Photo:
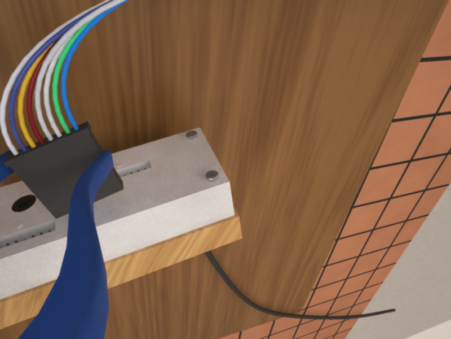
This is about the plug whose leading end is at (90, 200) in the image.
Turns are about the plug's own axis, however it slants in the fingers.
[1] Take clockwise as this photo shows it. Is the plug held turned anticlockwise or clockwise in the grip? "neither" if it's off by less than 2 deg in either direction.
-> Anticlockwise
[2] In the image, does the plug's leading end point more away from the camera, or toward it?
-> Away
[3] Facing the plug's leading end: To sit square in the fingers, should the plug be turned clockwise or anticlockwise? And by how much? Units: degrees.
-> Anticlockwise, 19 deg
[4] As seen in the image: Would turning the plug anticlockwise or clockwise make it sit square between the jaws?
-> Clockwise
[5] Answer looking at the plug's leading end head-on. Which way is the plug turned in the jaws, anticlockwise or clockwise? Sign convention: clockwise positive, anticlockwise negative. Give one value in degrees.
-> 19
